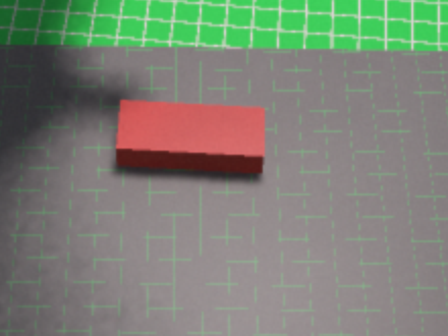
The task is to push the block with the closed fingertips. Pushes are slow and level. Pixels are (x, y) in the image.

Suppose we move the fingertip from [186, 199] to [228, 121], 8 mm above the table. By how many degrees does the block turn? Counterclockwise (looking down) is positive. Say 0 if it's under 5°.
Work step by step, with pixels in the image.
In the image, it goes mostly up.
The center of mass is at [191, 136].
The push's line passes right of the center of mass.
Pushing up, right of the center of mass, turns it counterclockwise.
Answer: 37
